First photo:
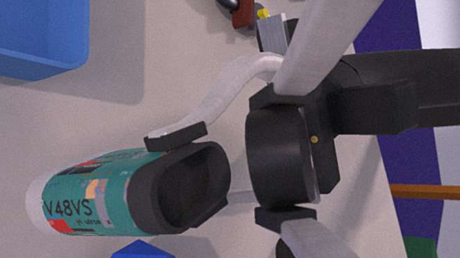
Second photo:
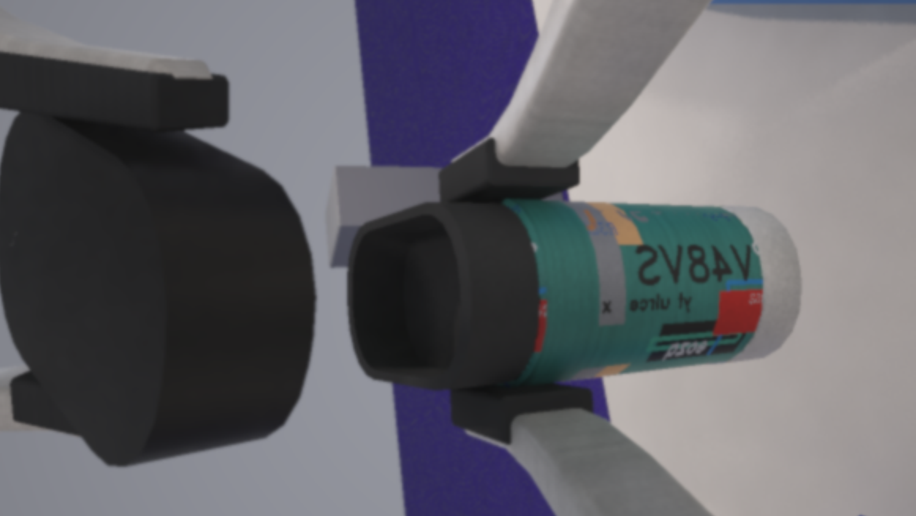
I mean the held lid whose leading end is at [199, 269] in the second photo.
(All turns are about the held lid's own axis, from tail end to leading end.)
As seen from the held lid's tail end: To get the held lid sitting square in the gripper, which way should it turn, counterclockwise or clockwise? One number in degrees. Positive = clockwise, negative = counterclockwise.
-4
